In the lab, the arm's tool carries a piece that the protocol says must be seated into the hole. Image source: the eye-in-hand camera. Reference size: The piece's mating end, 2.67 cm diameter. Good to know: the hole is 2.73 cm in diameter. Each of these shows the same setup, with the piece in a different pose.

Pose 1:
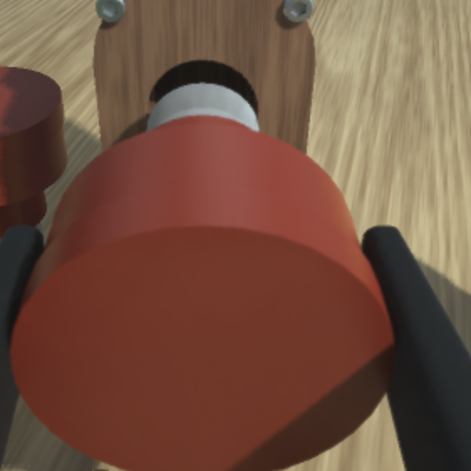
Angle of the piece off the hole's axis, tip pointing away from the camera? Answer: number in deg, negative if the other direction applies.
-0.1

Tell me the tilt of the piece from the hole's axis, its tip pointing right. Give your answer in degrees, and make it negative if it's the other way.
0.0

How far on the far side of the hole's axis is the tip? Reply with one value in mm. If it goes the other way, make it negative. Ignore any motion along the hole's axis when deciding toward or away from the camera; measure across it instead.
0.2
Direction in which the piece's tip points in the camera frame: [0.00, -0.60, 0.80]

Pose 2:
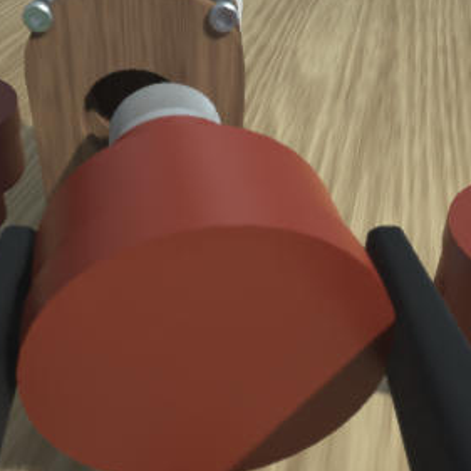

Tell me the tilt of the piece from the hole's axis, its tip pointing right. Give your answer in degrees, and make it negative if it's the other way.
-8.2

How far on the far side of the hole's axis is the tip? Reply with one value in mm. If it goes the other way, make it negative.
-3.4
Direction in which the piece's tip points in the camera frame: [-0.14, -0.59, 0.79]

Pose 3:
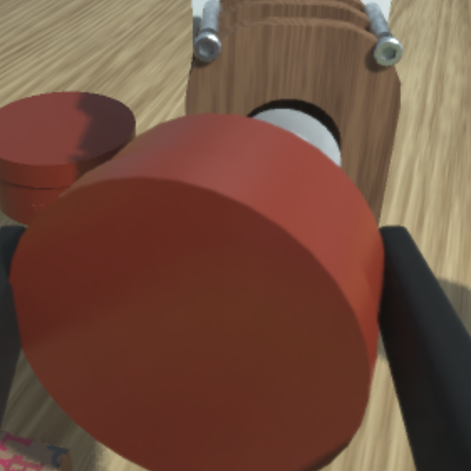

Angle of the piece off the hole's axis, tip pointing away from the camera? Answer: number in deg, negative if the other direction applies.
8.5

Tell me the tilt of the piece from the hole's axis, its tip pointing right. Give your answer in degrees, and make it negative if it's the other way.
14.9

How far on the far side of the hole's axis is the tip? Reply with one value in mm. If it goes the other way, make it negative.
-3.2
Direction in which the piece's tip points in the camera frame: [0.33, -0.45, 0.83]

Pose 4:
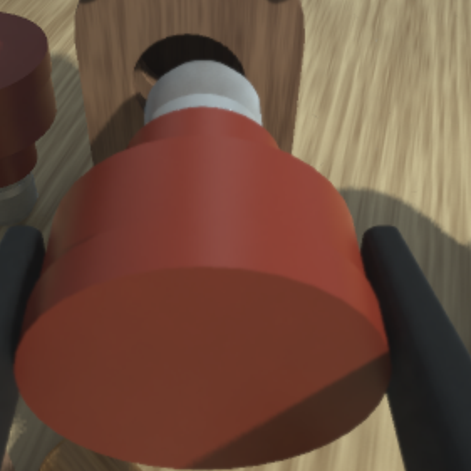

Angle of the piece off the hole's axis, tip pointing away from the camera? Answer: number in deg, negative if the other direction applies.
0.0

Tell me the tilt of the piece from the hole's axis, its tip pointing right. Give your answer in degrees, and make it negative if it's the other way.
0.0

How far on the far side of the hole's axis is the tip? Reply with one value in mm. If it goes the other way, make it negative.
0.1
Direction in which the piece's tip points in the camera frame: [0.00, -0.70, 0.72]

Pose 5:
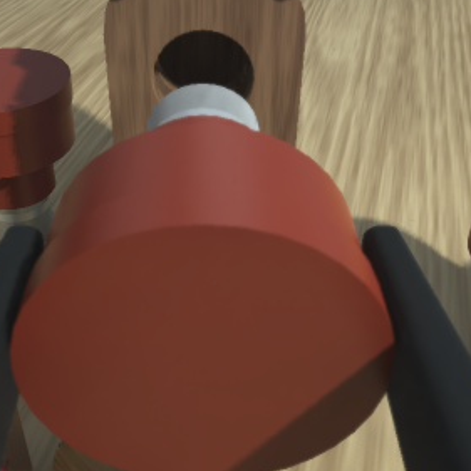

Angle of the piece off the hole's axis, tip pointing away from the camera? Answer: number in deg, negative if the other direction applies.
0.0

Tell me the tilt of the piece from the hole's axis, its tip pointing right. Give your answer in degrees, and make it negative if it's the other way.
0.0

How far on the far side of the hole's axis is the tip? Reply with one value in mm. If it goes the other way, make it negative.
0.0
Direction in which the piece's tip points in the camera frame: [0.00, -0.59, 0.81]
